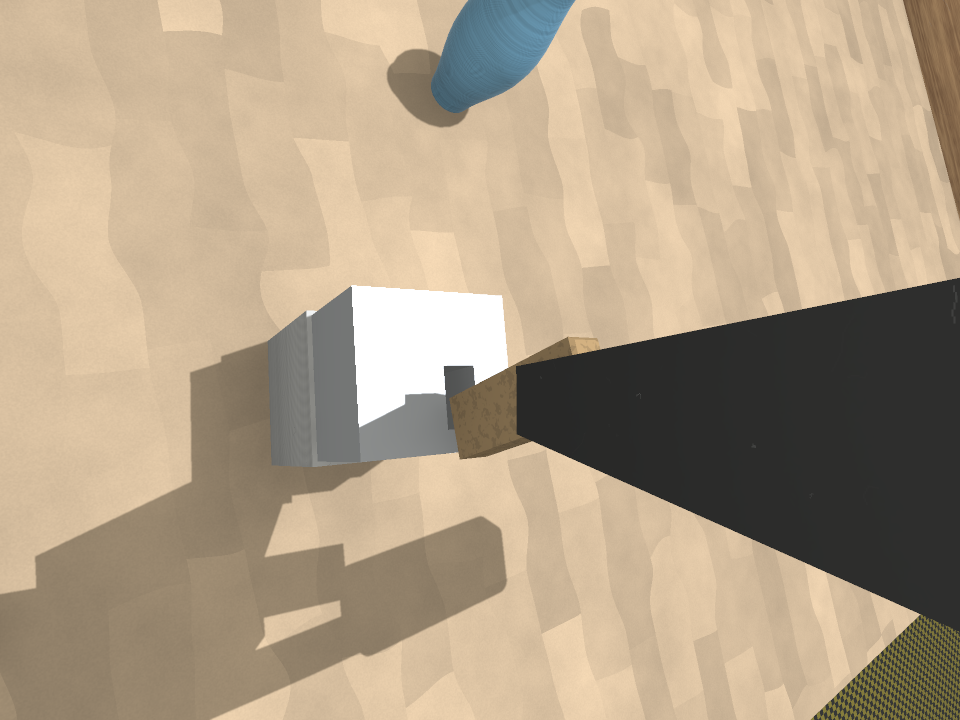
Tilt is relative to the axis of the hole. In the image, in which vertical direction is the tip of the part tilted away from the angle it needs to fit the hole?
Down
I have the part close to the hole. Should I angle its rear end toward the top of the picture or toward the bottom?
Bottom
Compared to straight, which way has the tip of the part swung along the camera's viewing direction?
Toward the camera
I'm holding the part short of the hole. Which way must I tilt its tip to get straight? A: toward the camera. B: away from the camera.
B
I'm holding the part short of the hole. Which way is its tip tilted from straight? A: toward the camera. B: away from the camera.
A
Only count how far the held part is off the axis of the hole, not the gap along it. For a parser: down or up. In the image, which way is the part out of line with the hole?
down
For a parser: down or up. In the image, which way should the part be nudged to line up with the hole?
up
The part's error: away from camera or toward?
Toward the camera.
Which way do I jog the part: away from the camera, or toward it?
away
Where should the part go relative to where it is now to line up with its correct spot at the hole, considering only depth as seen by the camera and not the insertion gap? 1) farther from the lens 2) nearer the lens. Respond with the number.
1
